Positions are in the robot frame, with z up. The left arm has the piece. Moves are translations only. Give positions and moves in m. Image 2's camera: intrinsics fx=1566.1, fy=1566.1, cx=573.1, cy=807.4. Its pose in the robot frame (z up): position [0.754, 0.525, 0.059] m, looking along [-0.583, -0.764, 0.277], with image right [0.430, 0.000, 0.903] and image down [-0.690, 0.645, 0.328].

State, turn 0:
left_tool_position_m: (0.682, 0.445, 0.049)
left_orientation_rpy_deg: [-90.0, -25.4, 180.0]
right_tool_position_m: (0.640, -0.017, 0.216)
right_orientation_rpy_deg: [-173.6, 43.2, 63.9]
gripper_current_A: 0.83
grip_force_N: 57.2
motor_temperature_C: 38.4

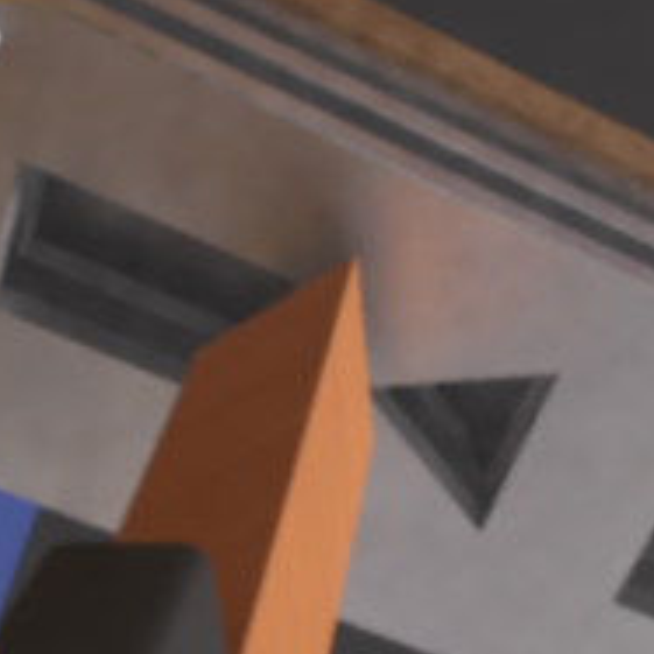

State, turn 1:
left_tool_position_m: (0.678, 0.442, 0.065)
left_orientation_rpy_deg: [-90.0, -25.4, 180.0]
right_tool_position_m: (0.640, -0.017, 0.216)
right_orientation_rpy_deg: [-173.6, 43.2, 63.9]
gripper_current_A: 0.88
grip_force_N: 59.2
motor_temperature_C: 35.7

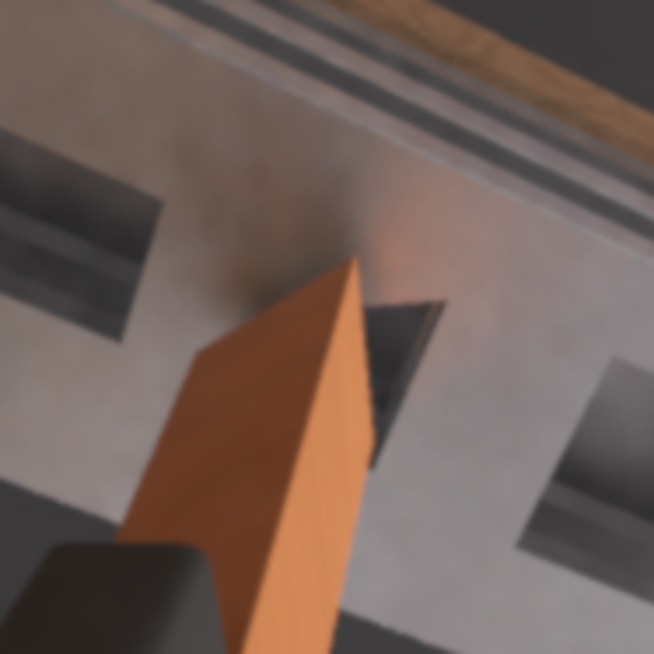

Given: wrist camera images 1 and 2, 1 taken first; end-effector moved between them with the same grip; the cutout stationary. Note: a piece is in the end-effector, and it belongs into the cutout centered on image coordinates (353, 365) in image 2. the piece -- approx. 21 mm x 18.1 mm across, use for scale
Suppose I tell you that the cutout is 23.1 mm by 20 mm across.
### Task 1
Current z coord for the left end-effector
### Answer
0.065
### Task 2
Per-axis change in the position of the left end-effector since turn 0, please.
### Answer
(-0.004, -0.003, 0.016)
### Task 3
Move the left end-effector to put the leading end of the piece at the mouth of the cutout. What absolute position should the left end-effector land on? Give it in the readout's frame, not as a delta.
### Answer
(0.676, 0.438, 0.070)
